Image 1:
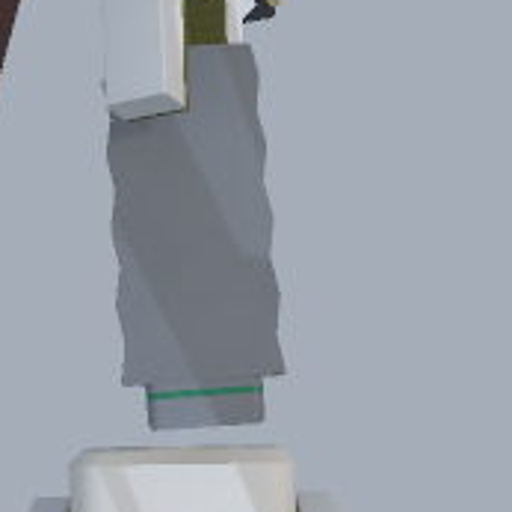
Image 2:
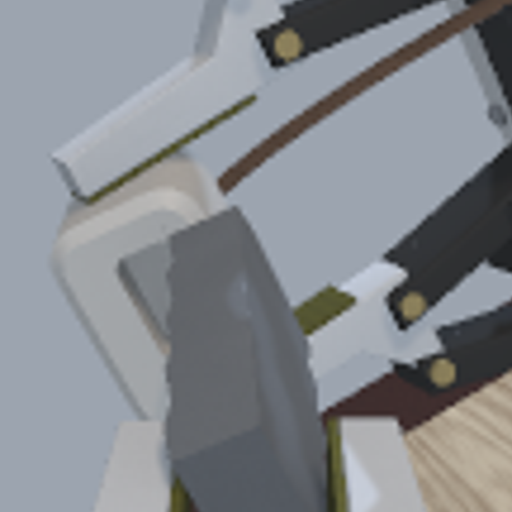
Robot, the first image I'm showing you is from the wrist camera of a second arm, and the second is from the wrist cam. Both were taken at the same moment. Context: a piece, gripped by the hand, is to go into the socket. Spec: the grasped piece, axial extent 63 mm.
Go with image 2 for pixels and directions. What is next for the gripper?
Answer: Tilt the piece's back end 3.0° to the left, pivoting on its tip. Move the piece 10.3 mm to the left and 7.7 mm further from the camera. Then slide it straight in.
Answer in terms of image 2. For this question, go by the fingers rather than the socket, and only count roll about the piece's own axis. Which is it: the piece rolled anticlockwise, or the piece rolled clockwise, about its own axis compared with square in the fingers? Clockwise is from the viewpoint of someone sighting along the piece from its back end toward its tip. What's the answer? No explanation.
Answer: Anticlockwise
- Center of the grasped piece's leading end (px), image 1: (206, 426)
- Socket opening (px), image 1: (197, 447)
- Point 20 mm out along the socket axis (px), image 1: (196, 334)
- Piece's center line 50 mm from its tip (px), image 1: (184, 126)
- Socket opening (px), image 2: (168, 301)
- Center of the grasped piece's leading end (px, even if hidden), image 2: (238, 270)
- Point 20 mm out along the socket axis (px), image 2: (160, 361)
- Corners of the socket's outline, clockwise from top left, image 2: (110, 263), (170, 235), (225, 337), (166, 363)
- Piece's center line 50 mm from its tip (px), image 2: (255, 460)
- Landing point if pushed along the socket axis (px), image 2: (238, 260)
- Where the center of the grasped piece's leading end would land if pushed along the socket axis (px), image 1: (207, 449)
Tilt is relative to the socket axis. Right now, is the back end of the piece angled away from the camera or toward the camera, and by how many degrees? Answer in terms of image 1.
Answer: Toward the camera, 1.6 degrees
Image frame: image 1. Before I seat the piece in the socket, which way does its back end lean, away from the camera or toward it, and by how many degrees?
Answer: Toward the camera, by 1.6 degrees.
